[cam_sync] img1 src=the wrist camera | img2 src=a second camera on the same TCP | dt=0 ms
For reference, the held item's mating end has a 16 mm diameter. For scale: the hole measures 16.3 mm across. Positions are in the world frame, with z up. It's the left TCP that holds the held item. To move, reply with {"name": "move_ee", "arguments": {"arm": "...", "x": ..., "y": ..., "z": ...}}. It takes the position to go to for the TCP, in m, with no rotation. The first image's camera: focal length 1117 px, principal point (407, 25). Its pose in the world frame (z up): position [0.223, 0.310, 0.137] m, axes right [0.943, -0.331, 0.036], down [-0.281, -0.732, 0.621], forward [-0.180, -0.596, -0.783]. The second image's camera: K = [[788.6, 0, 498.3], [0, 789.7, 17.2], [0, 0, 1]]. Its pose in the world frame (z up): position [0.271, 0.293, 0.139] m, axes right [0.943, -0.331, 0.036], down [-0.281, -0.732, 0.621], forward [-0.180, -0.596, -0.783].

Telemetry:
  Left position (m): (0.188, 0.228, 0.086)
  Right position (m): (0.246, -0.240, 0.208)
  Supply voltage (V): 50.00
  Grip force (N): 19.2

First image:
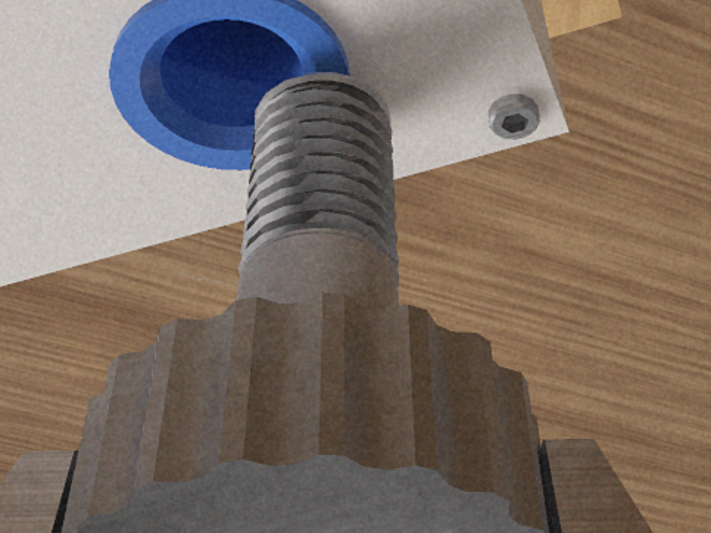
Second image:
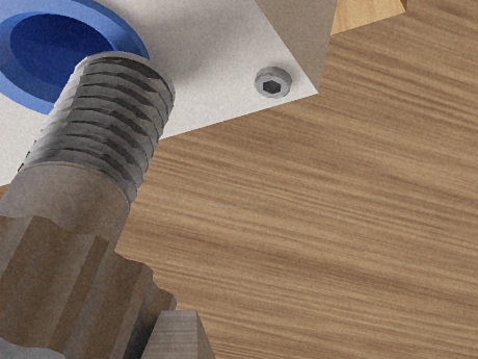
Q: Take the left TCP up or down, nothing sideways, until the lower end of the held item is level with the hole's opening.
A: {"name": "move_ee", "arguments": {"arm": "left", "x": 0.188, "y": 0.228, "z": 0.084}}
